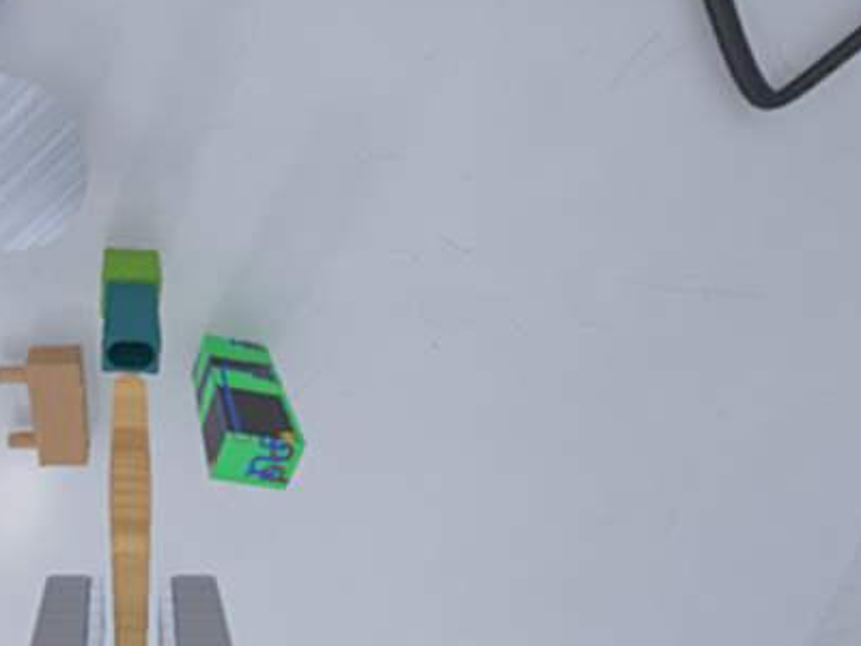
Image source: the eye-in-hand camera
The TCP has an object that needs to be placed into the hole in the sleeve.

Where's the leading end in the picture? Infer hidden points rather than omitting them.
[129, 377]
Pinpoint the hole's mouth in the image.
[130, 355]
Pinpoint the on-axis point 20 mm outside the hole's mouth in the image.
[131, 390]
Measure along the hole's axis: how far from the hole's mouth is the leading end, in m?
0.0051 m
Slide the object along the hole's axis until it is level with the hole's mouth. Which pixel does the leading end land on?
[129, 368]
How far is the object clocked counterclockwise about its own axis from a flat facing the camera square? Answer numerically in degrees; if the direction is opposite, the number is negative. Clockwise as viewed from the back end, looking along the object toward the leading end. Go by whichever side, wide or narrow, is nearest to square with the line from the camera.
-5.3
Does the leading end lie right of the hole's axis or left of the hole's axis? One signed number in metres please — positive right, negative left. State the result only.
-0.0004
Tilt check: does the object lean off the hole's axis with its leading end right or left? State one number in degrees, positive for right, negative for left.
0.0
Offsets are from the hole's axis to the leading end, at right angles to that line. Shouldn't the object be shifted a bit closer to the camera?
Yes
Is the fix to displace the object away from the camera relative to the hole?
No
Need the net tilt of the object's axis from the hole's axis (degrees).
0.0
